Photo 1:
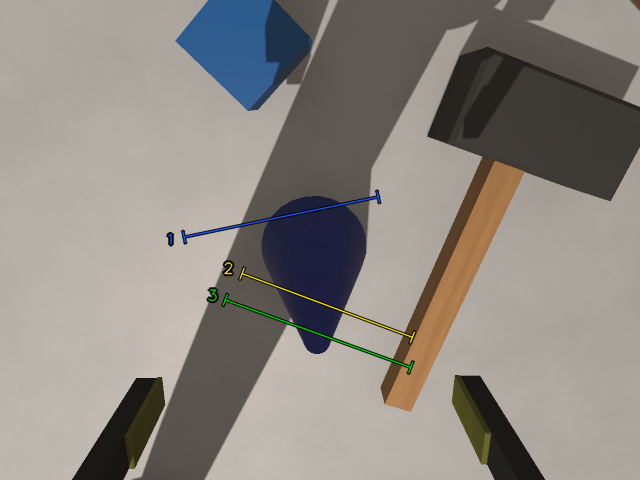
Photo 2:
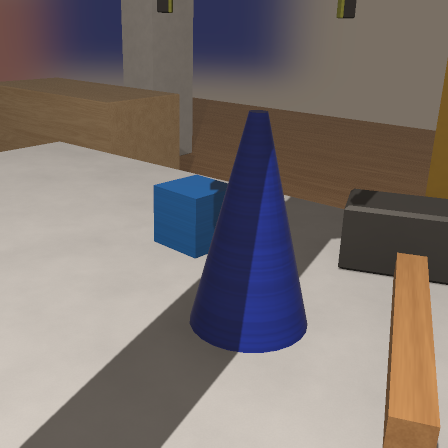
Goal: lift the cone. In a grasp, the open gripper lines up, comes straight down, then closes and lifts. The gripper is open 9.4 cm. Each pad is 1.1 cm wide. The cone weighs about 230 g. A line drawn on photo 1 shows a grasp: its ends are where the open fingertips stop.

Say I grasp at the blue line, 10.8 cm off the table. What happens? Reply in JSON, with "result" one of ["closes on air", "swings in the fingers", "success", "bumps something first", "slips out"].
{"result": "closes on air"}
